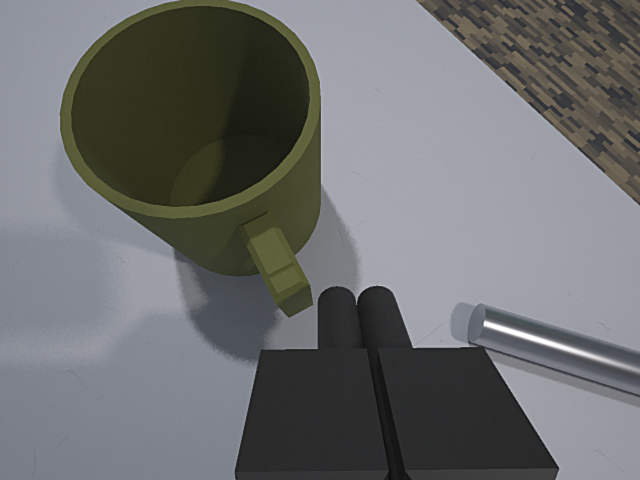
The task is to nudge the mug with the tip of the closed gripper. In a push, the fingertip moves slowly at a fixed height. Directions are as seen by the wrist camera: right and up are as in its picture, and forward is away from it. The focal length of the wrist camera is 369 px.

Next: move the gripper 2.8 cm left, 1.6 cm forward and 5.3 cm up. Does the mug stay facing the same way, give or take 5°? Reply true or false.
false

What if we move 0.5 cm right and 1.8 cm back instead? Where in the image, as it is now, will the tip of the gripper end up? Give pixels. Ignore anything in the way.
[382, 330]

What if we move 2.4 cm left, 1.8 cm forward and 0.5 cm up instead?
[278, 288]

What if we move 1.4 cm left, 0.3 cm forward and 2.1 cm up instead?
[307, 241]

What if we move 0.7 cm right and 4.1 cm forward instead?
[362, 294]

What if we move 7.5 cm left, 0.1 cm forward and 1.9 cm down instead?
[98, 378]

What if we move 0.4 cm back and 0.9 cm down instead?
[356, 350]

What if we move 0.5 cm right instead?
[373, 315]
